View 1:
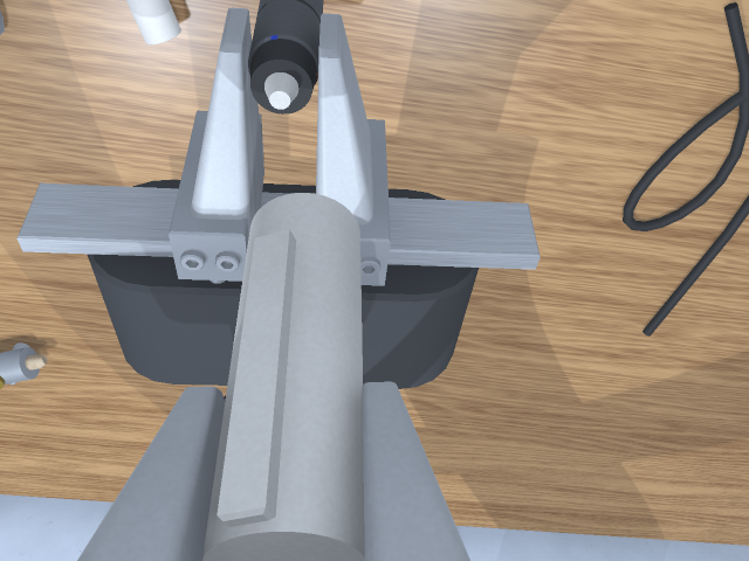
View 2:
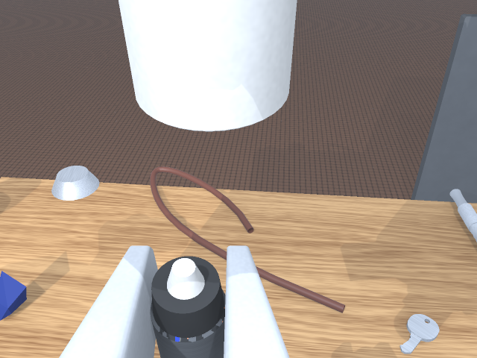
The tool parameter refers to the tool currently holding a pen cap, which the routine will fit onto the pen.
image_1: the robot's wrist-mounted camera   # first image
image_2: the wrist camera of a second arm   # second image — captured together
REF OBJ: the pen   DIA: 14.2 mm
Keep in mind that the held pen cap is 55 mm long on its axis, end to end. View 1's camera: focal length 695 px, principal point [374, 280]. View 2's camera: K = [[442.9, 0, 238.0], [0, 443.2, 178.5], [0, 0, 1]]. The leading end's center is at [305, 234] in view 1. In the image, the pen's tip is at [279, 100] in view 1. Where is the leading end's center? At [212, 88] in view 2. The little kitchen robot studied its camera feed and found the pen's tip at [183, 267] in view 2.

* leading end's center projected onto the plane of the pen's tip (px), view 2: [220, 275]
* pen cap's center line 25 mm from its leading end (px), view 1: [298, 352]
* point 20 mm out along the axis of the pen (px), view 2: [172, 186]
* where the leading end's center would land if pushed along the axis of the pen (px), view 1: [313, 109]
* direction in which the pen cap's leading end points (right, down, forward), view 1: [-0.03, -0.72, 0.69]

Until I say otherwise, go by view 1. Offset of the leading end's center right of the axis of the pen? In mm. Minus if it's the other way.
6.9

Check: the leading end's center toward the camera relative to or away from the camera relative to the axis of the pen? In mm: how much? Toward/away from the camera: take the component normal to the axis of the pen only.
1.2 mm away
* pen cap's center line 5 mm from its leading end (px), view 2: [210, 49]
